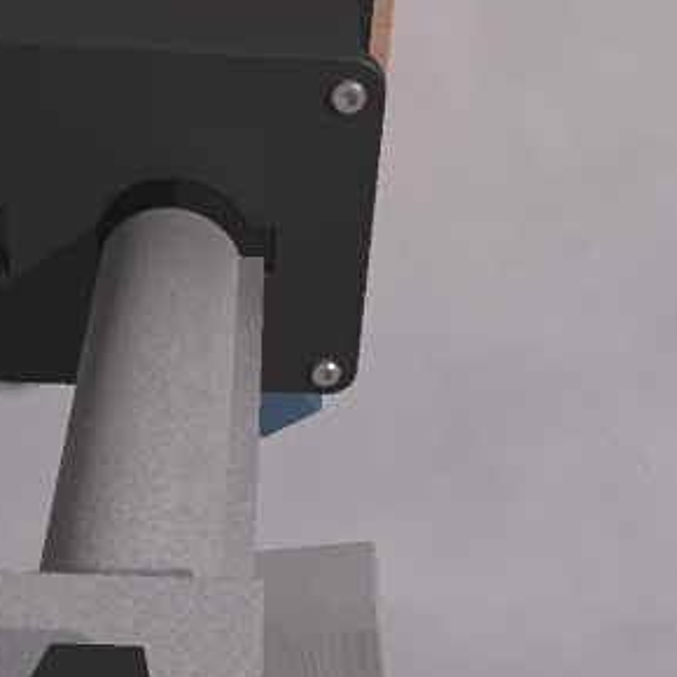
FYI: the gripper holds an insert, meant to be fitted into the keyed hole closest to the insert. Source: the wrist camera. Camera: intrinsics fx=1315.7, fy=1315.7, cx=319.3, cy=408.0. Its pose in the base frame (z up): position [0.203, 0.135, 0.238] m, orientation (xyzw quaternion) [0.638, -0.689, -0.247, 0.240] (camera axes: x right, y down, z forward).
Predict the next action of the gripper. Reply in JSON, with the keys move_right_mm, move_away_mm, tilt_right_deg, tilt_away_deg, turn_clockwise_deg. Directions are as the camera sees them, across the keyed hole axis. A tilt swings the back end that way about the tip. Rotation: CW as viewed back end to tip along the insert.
{"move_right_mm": -0.3, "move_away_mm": 0.0, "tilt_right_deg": 0, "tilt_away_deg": 0, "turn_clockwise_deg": 0}
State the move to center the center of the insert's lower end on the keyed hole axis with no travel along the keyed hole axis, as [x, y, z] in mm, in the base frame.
[0.1, 0.2, 0.0]
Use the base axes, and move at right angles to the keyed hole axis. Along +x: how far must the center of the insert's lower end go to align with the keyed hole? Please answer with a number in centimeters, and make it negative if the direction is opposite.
0.0
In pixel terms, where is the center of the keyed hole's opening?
(172, 249)
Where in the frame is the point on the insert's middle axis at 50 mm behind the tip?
(143, 494)
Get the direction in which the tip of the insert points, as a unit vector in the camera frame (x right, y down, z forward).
[-0.02, -0.64, 0.76]
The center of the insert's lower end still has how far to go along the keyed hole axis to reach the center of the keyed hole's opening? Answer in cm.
0.5 cm
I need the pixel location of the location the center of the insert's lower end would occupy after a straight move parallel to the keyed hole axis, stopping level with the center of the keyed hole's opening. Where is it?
(173, 249)
